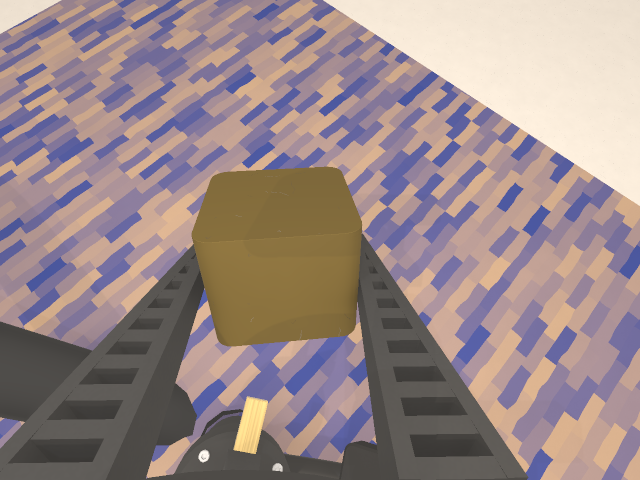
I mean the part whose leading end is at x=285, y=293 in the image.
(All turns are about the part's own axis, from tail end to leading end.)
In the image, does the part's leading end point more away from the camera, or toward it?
away

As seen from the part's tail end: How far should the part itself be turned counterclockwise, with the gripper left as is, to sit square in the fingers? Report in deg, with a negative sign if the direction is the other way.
-5
